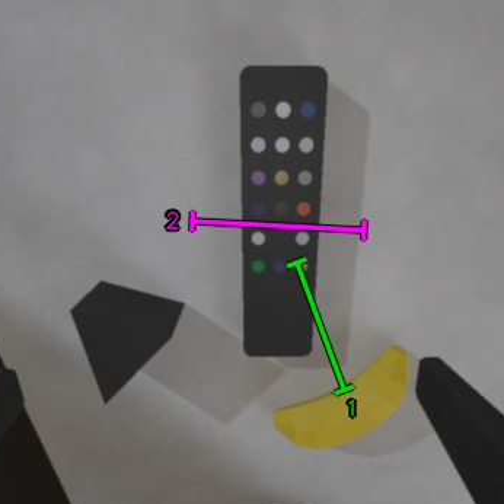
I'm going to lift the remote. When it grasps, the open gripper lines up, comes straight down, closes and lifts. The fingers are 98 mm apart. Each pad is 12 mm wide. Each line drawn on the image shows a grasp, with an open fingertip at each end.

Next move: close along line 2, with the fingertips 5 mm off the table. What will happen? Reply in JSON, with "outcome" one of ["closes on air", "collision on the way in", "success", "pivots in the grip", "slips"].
{"outcome": "success"}
